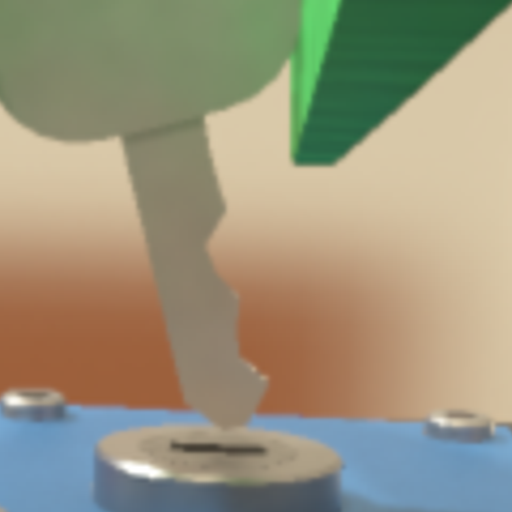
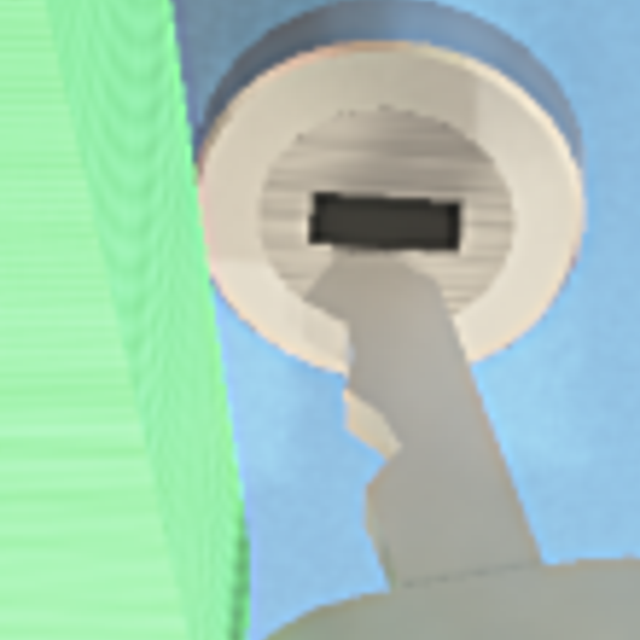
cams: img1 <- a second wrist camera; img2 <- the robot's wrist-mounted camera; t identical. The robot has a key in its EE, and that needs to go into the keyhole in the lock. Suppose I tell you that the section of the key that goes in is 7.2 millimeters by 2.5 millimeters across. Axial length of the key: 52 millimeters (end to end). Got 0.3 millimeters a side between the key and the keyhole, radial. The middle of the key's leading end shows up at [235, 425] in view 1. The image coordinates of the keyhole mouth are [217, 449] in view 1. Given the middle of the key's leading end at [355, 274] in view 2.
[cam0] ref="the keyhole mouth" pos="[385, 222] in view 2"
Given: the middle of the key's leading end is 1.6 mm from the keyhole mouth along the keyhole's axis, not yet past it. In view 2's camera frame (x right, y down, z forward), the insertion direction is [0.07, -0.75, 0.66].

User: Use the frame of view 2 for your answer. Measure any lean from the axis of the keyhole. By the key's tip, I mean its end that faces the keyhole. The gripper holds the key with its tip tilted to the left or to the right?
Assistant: The tip is tilted to the left.

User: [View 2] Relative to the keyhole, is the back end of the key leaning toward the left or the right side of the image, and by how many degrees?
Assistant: Toward the right side, 16 degrees

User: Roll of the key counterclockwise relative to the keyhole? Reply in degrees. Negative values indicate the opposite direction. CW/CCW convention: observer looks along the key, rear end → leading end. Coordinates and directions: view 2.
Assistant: +3

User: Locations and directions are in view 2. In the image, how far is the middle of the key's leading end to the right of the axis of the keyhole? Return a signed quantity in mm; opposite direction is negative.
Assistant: -1

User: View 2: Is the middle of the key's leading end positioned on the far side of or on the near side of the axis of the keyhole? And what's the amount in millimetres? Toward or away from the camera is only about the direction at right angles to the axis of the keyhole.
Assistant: Far side, 2 mm

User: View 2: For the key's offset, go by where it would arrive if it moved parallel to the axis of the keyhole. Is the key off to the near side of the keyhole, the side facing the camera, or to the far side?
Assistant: far
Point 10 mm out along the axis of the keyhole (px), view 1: [222, 329]
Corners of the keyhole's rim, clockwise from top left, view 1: [170, 442], [265, 447], [266, 456], [169, 451]
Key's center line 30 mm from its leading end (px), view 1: [149, 72]
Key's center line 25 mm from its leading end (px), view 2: [469, 596]
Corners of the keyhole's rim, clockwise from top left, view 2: [310, 190], [464, 200], [460, 253], [308, 243]
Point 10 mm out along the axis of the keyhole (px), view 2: [375, 338]
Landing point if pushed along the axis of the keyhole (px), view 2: [357, 256]
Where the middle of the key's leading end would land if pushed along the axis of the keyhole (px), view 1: [234, 444]
